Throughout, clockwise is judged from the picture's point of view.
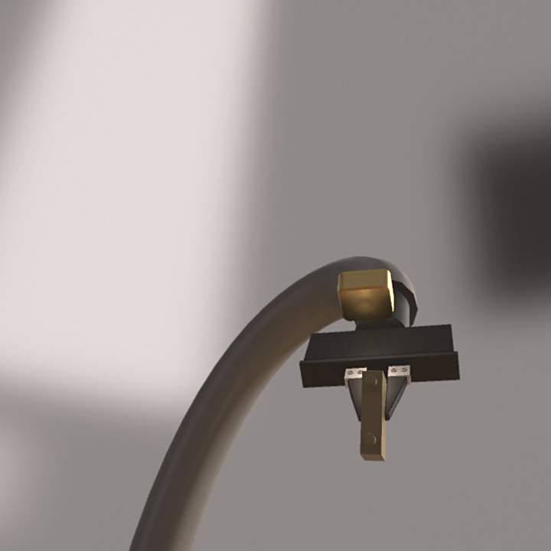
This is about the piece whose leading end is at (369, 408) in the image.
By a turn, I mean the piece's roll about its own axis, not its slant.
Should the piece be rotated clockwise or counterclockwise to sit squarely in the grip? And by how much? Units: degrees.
counterclockwise, 4 deg
